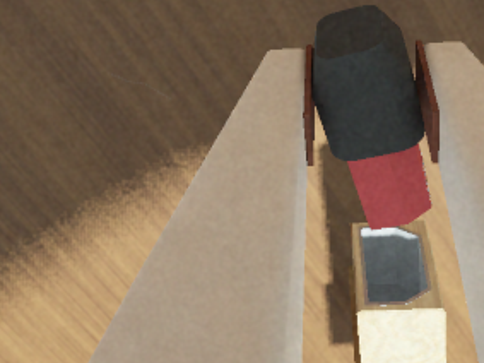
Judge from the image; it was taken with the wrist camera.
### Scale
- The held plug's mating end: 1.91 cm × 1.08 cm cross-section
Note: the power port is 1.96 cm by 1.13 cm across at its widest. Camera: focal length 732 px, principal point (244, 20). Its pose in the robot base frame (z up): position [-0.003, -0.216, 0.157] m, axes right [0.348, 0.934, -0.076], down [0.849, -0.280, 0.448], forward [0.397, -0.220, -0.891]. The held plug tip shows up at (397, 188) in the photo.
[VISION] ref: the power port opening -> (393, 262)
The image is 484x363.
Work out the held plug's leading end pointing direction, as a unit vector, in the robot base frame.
[1.00, -0.03, -0.01]

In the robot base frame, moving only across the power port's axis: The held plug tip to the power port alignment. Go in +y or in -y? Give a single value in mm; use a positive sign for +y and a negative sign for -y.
-1

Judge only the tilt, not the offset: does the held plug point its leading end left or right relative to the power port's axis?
Right

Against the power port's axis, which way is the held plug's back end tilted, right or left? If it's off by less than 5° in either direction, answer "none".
Left

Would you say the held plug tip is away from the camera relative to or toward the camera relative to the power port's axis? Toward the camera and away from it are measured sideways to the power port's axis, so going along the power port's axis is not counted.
Toward

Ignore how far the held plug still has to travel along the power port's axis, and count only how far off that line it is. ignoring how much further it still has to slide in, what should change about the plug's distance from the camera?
make it farther

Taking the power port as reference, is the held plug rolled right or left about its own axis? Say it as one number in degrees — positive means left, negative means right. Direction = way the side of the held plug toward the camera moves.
1

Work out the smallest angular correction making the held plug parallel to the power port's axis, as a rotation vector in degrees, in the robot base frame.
[0, 0, -11]
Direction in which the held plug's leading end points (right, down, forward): [0.32, 0.85, 0.41]
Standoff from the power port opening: 21 mm
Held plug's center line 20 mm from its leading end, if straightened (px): (392, 94)
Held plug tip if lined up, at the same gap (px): (388, 176)
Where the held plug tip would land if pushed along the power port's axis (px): (402, 276)
